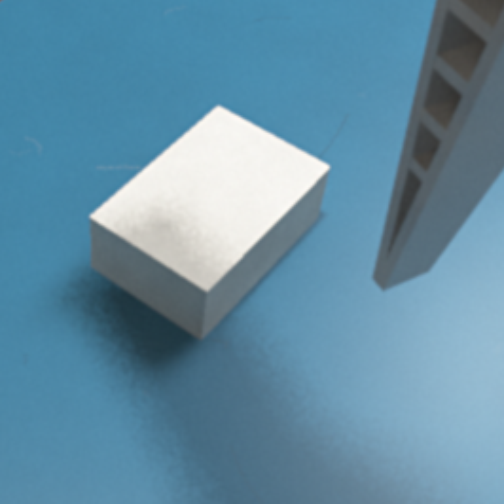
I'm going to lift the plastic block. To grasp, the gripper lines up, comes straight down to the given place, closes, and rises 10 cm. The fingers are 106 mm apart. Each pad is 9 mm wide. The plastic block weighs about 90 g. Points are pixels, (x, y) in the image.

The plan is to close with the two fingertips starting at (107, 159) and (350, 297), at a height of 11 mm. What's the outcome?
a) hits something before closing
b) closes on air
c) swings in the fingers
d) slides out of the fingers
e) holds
e
